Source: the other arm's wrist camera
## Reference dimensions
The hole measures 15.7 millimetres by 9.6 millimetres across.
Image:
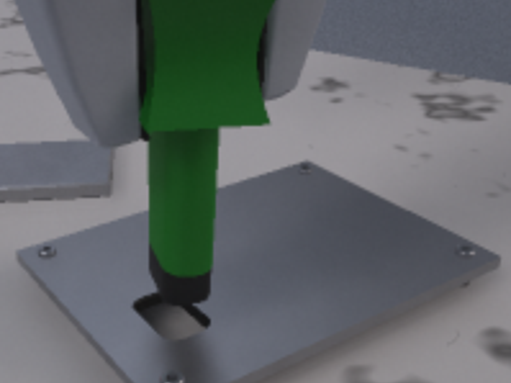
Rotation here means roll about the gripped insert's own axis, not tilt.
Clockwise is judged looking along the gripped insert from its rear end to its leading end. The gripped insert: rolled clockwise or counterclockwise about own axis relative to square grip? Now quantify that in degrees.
clockwise, 17°

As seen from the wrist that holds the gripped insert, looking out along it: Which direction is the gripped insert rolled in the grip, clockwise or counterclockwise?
clockwise
